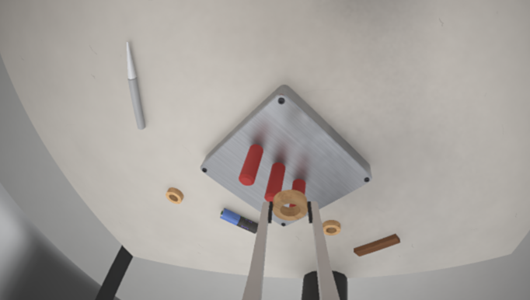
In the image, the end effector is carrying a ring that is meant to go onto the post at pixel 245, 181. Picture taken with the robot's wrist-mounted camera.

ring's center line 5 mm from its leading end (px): [290, 206]

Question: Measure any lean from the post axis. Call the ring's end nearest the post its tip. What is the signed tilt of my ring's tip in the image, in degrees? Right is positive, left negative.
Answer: -6°

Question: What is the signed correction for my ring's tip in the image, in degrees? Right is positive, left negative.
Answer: 6°

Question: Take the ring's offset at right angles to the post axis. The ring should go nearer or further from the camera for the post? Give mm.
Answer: Further, 13.2 mm.

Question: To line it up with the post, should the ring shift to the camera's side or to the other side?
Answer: the other side
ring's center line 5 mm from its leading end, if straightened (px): [289, 206]
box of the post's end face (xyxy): [240, 177, 251, 185]
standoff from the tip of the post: 19.2 mm

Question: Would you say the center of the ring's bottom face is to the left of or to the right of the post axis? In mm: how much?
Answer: right, 34.1 mm
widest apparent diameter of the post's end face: 12 px
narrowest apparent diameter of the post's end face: 8 px
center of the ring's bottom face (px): [290, 200]
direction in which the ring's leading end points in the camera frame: [-0.01, -0.58, 0.82]
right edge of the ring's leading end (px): [306, 203]
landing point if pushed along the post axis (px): [293, 180]
